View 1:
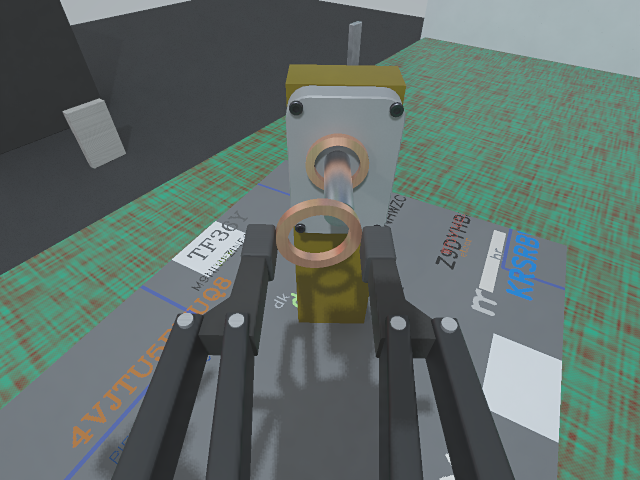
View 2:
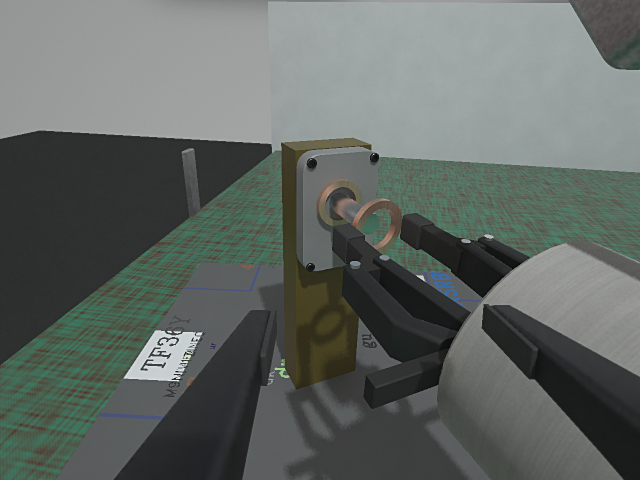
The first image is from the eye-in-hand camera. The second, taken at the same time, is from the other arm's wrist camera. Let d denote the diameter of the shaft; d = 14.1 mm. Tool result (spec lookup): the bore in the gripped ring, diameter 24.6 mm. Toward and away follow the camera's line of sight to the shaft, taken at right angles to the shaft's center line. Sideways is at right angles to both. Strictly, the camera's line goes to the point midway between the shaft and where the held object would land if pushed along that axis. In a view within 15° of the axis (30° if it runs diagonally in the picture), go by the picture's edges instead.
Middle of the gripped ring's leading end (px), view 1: (318, 231)
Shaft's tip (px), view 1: (339, 214)
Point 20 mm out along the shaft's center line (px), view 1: (340, 246)
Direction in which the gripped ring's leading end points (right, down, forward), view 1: [-0.11, -0.70, 0.71]
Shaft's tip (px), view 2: (370, 224)
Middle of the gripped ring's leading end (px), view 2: (374, 226)
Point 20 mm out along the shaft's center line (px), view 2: (387, 236)
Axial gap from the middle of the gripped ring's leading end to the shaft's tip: 19.1 mm
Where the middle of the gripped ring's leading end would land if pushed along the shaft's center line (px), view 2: (357, 215)
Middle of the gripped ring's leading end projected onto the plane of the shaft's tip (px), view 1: (318, 202)
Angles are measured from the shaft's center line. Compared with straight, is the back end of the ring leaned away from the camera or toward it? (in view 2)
Away from the camera
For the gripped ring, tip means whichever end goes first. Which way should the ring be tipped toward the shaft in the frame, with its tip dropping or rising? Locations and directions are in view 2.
rising
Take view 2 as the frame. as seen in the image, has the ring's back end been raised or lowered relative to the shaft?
it's been raised.
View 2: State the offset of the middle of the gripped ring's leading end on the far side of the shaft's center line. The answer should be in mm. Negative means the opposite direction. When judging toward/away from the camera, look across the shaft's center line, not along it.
-11.7
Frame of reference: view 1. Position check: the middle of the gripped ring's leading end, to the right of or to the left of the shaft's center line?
Left
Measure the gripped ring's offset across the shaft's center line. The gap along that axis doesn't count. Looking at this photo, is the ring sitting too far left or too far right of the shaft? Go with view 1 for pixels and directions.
It's sitting too far left.
